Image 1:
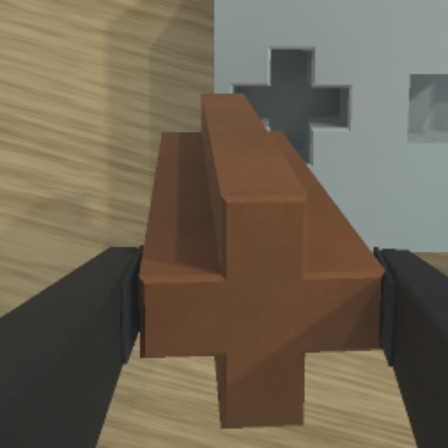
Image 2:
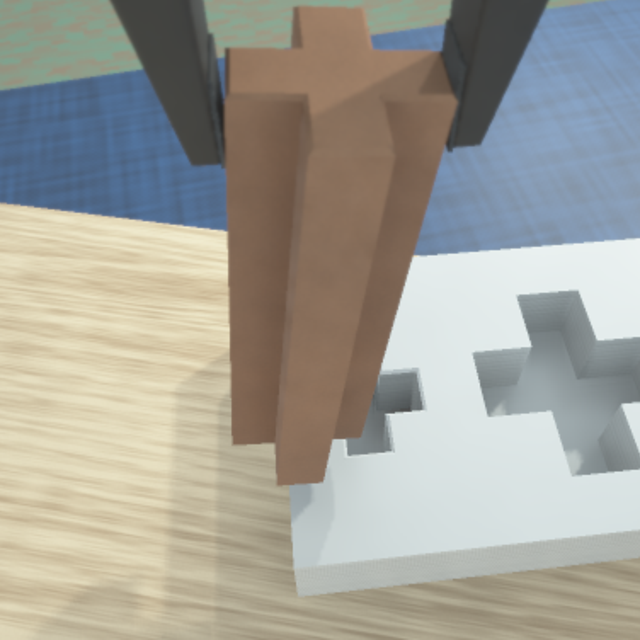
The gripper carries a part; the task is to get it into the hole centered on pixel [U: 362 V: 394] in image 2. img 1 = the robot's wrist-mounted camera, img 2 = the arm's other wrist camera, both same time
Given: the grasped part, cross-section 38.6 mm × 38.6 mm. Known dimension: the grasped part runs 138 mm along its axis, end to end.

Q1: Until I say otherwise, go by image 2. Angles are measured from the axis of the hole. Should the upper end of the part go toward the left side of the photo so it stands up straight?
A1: Yes
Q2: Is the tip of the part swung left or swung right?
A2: It's swung left.
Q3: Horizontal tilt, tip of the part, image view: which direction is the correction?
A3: Right
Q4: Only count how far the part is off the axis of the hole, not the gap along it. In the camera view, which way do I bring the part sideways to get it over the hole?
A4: To the right
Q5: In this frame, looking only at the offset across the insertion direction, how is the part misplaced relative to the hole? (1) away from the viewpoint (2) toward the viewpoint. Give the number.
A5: 2
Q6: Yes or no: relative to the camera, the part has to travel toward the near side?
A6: No
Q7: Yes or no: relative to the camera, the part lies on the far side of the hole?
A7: No
